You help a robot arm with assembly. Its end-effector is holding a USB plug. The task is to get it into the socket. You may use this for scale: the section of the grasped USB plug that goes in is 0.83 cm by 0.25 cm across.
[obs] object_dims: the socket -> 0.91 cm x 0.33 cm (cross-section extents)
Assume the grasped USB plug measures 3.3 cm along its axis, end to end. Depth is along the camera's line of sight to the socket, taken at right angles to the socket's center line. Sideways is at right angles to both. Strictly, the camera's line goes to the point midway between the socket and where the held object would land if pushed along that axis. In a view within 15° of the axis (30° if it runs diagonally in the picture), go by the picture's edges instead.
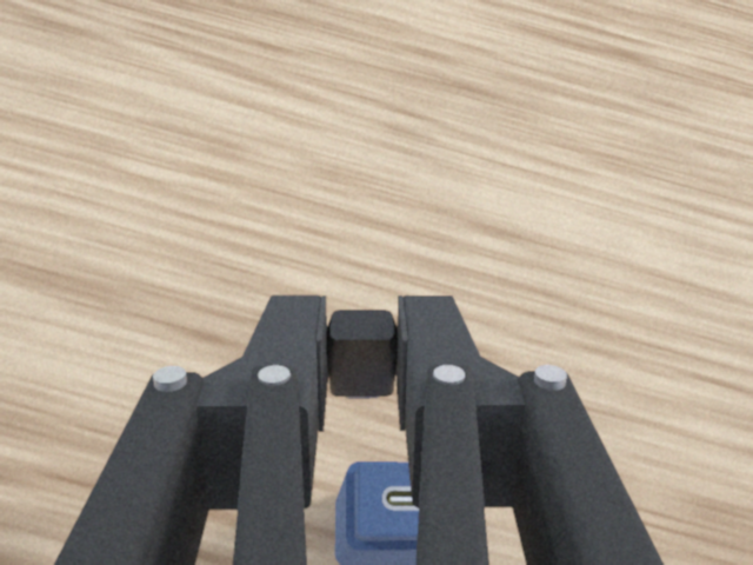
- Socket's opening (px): [406, 498]
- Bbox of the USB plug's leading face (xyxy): [343, 388, 380, 399]
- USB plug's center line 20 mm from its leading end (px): [362, 355]
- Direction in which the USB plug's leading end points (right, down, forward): [-0.03, 0.52, 0.85]
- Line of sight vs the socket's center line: 14 degrees
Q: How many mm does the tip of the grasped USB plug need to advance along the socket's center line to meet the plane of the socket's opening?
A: Unclear from nearly end-on: roughly 2 to 19 mm. A look from the side would help.
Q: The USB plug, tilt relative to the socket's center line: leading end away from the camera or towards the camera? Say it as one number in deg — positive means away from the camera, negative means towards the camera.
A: -1
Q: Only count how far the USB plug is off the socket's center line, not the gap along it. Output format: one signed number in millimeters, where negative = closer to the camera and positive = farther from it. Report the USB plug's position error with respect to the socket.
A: 13.7
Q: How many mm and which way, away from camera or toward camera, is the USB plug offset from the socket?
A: 13.7 mm away from the camera.
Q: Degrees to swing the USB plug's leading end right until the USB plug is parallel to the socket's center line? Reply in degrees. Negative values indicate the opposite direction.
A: -7
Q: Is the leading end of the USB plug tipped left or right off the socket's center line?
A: Right
